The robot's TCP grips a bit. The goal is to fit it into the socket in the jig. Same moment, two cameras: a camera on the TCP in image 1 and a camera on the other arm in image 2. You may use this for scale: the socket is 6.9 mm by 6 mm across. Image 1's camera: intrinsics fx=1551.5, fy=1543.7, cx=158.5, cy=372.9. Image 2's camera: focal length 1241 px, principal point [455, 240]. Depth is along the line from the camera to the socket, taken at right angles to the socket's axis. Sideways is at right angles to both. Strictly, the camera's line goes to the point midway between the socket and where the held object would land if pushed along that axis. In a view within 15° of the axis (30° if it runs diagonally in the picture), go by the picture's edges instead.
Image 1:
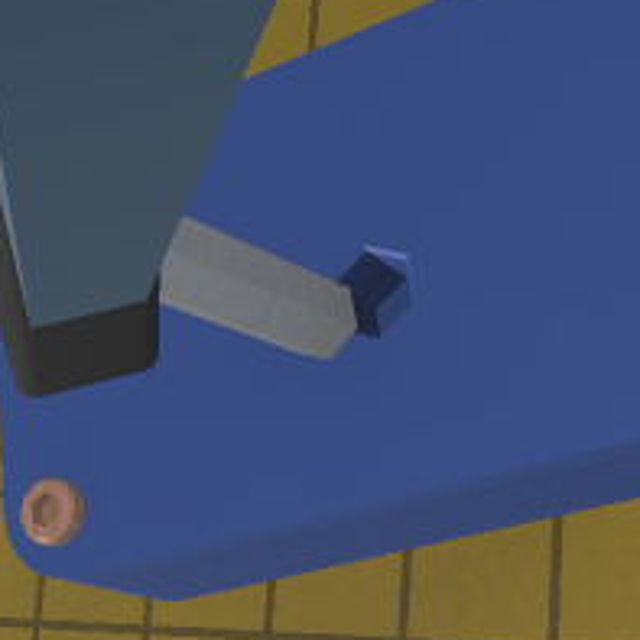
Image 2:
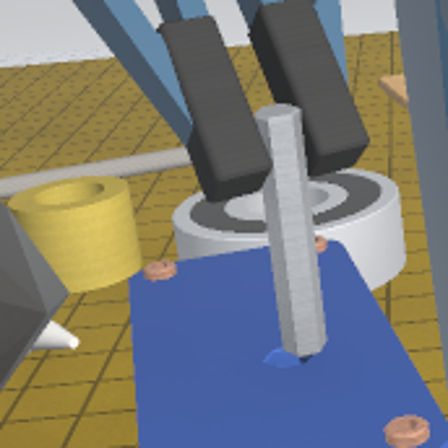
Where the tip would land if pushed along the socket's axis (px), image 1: [339, 329]
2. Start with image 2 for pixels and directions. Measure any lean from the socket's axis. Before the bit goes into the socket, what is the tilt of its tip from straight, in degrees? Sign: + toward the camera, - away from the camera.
-6°
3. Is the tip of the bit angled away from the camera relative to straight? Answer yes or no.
yes
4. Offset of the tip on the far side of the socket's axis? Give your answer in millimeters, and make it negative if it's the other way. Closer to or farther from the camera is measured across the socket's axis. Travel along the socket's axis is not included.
-3
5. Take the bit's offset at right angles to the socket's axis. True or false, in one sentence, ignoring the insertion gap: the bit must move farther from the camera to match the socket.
True, it must move farther from the camera.
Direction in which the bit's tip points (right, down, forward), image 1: [0.64, 0.20, 0.74]
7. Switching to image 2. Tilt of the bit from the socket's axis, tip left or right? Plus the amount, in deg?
Left, 1°
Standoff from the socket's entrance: 2 mm
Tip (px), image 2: [305, 347]
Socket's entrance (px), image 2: [289, 356]
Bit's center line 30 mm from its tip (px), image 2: [280, 148]
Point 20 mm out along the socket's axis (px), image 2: [270, 224]
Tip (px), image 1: [325, 321]
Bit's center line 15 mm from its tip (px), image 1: [198, 271]
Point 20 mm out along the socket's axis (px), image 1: [231, 205]
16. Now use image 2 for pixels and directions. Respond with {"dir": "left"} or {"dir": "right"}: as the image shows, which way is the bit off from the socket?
{"dir": "right"}
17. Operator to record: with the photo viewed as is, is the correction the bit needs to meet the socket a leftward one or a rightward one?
Leftward
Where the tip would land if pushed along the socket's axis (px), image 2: [307, 361]
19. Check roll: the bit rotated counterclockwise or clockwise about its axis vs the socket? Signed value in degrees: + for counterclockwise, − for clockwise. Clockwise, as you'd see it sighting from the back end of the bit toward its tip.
3
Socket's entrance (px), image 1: [370, 291]
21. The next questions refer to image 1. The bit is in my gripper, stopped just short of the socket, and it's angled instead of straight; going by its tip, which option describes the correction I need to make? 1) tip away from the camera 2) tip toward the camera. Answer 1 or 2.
1
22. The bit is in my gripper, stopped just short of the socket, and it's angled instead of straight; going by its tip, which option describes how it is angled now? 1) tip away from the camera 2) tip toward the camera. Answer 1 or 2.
2
